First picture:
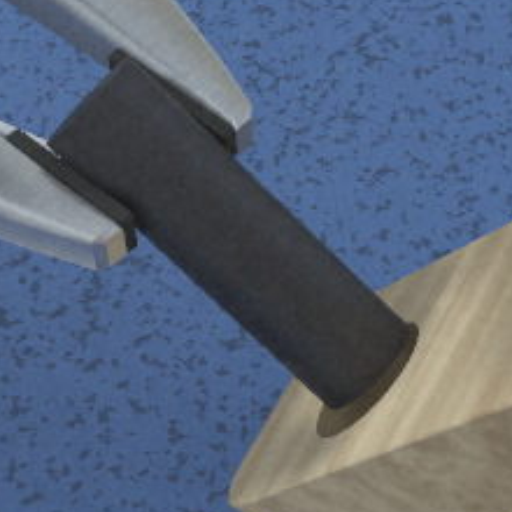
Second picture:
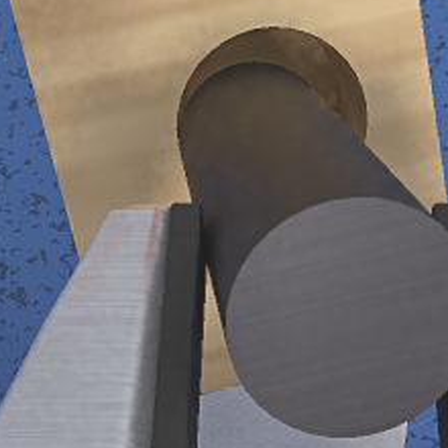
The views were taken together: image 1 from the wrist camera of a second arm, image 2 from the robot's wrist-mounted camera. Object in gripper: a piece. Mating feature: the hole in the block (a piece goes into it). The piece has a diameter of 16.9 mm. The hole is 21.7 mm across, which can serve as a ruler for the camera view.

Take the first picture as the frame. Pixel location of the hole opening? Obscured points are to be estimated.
(366, 379)
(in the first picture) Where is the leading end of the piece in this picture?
(368, 366)
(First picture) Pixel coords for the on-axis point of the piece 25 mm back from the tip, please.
(246, 251)
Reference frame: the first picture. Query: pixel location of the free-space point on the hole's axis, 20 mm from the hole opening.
(265, 292)
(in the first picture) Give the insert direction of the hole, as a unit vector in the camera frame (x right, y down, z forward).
[0.73, 0.63, 0.26]
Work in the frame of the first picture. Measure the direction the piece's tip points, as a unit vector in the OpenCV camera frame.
[0.71, 0.66, 0.25]
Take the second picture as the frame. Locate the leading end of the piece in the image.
(254, 138)
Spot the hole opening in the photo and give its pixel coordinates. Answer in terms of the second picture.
(273, 125)
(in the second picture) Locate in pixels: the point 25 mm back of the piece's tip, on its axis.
(286, 197)
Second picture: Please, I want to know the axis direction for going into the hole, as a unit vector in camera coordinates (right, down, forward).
[-0.20, -0.33, 0.92]
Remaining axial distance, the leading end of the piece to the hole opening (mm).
0.5 mm
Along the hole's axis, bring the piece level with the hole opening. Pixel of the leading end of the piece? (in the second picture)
(253, 136)
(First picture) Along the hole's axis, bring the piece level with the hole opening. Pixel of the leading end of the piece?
(370, 368)
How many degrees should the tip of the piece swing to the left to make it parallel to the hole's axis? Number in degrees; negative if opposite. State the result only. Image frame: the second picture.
2.7
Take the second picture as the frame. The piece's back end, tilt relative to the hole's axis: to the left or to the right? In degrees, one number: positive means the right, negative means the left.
-2.7
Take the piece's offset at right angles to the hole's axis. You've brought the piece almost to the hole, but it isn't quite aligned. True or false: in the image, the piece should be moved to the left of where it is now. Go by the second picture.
False
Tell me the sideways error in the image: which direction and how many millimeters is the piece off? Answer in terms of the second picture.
Left, 2.2 mm
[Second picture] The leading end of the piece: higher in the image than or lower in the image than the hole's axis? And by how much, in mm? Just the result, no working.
1.2 mm lower
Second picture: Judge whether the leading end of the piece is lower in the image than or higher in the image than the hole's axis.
Lower
